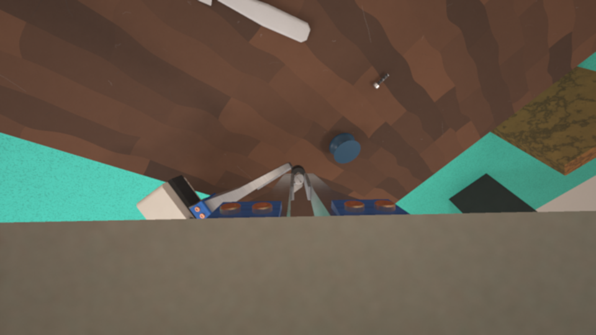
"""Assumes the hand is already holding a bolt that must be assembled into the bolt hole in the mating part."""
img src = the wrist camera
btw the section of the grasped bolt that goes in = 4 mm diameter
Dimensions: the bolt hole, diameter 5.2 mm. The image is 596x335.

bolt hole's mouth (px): (298, 174)
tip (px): (298, 174)
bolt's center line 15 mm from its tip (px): (298, 178)
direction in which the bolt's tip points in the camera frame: [-0.03, -0.16, 0.99]
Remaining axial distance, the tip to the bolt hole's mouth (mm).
Hard to tell when looking along the axis: probably 0 to 13 mm. A side view would help.
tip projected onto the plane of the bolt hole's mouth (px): (298, 173)
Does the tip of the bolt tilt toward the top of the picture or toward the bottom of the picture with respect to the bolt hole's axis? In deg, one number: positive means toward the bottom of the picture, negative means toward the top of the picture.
-3
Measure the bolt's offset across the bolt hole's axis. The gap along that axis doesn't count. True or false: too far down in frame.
False
